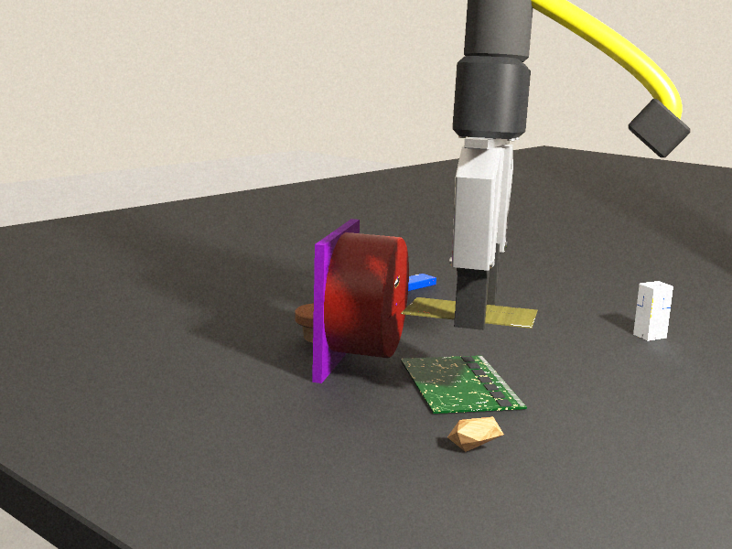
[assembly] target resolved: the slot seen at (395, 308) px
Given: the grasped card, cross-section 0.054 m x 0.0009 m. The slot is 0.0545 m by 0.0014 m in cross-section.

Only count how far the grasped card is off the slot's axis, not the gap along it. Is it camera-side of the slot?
Yes.
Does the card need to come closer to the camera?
No.
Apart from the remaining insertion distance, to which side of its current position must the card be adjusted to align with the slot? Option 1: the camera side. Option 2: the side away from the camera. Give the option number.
2
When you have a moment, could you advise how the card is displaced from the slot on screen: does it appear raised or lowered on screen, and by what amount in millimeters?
Raised, 3.6 mm
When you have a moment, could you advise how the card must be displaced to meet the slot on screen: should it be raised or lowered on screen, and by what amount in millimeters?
Lowered, 3.6 mm
